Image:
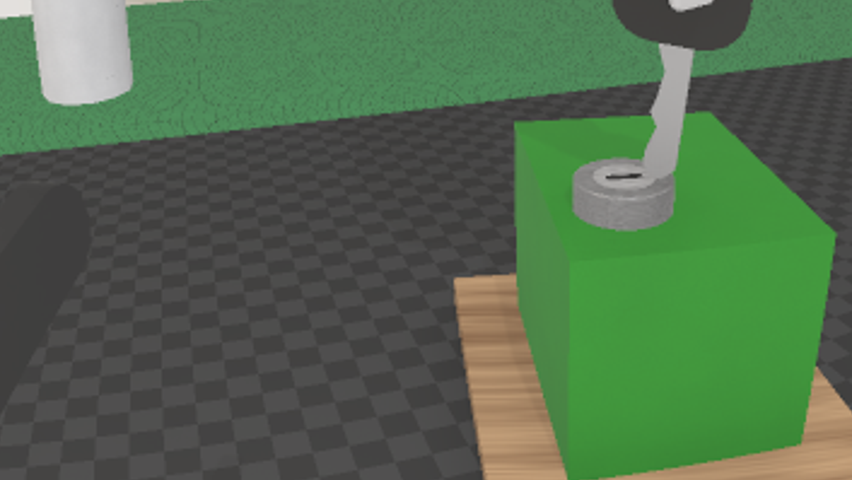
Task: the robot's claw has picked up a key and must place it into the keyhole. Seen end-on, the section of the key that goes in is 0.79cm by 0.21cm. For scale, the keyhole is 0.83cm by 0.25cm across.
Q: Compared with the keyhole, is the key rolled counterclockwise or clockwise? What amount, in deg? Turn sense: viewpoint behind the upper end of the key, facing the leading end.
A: Can't tell exactly from this view: probably between 37 degrees clockwise and 4 degrees clockwise. A closer look or another angle would help.
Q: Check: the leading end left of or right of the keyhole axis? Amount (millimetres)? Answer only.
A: 7.1 mm right
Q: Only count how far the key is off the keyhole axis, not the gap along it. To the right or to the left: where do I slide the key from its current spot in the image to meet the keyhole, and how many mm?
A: To the left, 7.1 mm
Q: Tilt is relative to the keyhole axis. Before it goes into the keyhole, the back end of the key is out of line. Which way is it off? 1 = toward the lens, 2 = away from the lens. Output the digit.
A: 1
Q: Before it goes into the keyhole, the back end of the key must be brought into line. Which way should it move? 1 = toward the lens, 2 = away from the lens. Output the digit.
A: 2
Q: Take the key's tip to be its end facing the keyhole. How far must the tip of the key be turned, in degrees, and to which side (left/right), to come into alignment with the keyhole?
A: 4 degrees, right
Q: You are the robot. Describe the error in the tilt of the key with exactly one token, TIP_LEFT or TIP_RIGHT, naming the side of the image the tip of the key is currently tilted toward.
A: TIP_LEFT
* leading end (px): (656, 175)
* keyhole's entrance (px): (624, 176)
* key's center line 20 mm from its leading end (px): (667, 98)
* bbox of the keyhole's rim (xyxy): [604, 173, 643, 180]
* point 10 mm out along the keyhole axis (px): (625, 134)
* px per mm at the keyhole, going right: 4.5
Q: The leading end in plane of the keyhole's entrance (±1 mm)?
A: yes
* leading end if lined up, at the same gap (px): (624, 174)
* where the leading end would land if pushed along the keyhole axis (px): (656, 177)
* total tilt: 13 degrees
